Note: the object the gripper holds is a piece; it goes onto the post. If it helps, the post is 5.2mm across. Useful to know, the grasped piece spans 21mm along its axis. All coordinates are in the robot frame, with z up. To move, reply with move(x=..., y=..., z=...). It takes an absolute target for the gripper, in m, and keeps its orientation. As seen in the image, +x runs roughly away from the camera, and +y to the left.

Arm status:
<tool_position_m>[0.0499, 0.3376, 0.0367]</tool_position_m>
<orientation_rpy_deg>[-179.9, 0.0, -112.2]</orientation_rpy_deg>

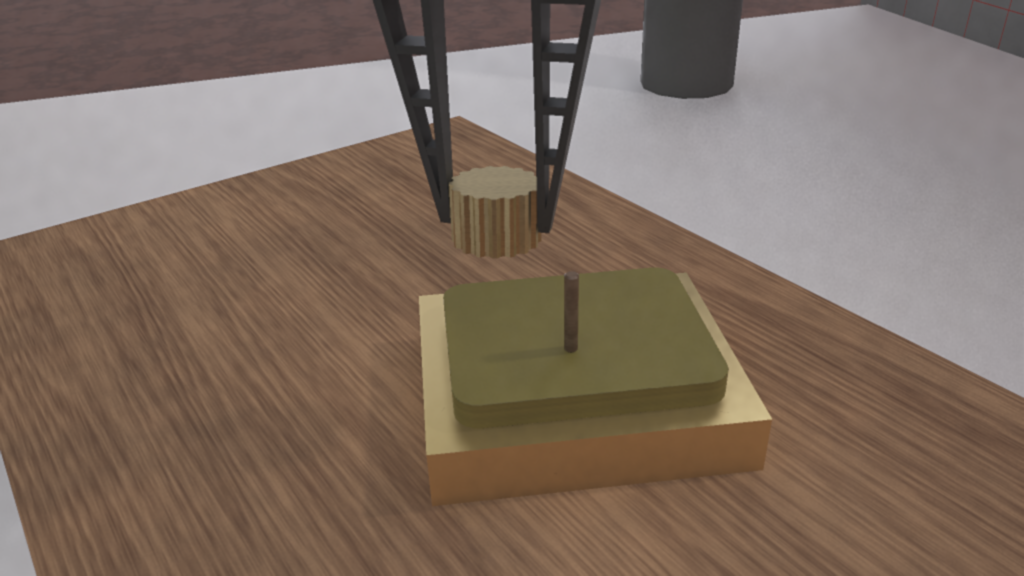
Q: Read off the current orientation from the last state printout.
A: [-179.9, 0.0, -112.2]

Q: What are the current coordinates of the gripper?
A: [0.0499, 0.3376, 0.0367]
